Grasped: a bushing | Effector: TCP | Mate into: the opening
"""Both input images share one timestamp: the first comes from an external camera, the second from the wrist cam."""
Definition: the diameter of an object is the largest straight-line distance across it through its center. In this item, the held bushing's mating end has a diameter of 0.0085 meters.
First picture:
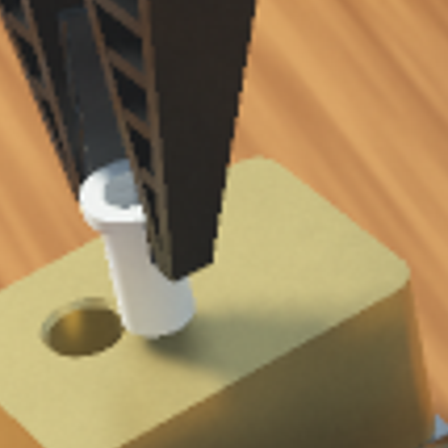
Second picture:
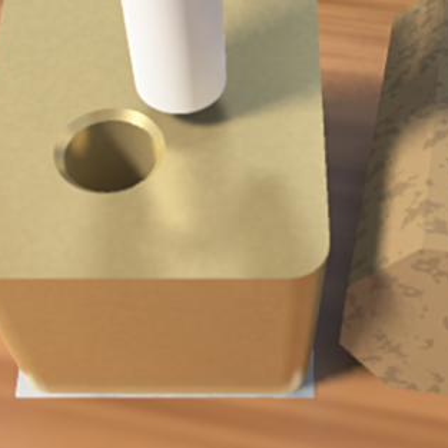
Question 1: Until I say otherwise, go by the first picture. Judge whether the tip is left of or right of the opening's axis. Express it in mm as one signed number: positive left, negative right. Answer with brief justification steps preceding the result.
Tip at (158, 312), opening at (85, 327)
Gap along the axis ≈ 2.5 mm
Pushed straight in, it lands at (162, 329)
Its miss has a component of 74.5 px right
Scale that way ≈ 8.79 px/mm
Offset = 74.5 / 8.79 = 8.5 mm
Answer: -8.5
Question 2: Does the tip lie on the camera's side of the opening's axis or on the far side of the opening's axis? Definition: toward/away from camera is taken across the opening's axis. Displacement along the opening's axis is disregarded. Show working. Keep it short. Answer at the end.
The first picture: tip at (158, 312), opening at (85, 327)
The second picture: tip at (181, 79), opening at (109, 149)
Let g be the gap along the axis, d the offset away from the first picture's camera, and s the offset to the right in the first picture
s ≈ 8.5 mm
In the first picture it looks -0.3 mm out along the axis: 0.78 g + 0.63 d - 0.01 s = -0.3
In the second picture it looks 8.0 mm across the axis (right is positive): -0.78 d + 0.62 s = 8.0
Solving: g = 2.6 mm, d = -3.5 mm
Answer: Camera's side
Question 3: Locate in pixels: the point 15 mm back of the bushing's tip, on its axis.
(135, 208)
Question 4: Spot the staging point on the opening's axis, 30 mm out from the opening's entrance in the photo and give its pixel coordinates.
(36, 119)
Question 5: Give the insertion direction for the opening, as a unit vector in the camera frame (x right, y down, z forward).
[0.17, 0.79, 0.59]
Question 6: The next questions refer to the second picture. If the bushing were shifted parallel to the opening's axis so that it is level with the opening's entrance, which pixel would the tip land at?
(183, 100)
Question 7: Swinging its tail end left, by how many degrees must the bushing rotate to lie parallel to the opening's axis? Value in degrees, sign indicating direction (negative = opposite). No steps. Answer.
0
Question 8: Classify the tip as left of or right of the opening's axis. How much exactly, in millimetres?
Right, 7.7 mm
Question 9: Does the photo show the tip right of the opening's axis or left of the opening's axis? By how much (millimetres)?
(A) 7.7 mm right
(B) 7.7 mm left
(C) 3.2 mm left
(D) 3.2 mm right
A
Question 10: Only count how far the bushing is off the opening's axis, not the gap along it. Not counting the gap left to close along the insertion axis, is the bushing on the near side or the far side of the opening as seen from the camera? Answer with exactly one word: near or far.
far
